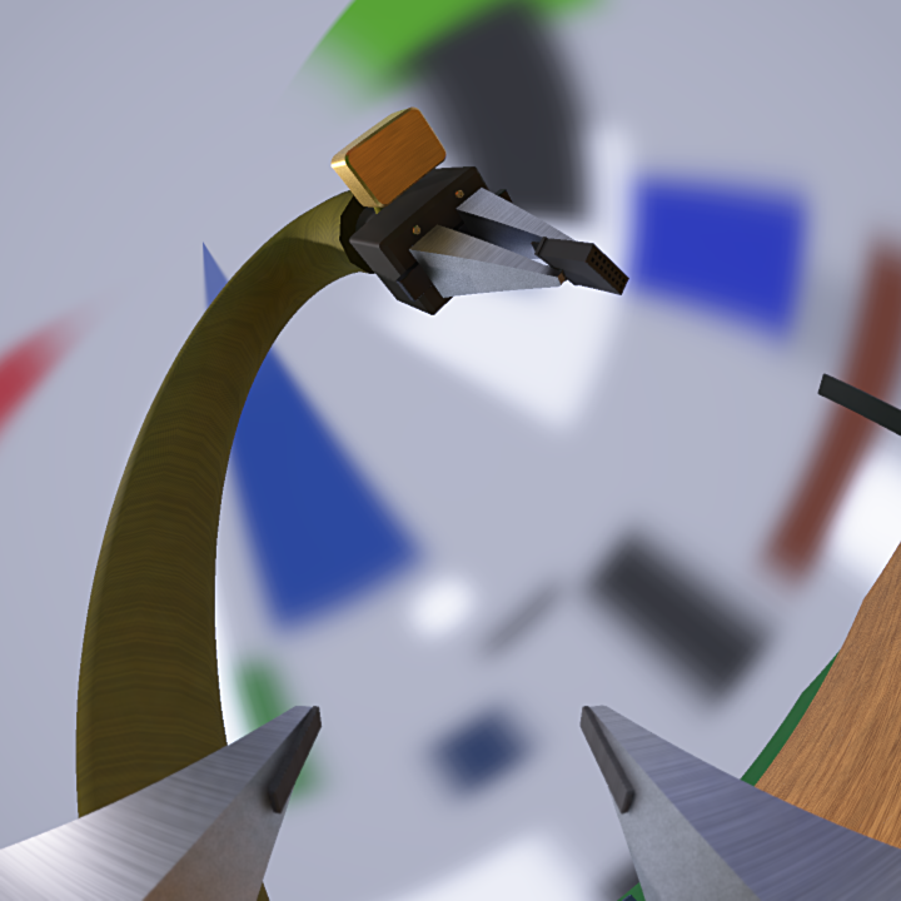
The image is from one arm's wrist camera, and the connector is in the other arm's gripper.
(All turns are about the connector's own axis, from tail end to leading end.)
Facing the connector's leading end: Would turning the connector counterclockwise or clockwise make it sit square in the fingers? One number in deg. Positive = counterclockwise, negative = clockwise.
-23
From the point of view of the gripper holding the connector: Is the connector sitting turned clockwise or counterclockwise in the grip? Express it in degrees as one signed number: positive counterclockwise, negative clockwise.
-23
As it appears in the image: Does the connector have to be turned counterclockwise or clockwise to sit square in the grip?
Clockwise
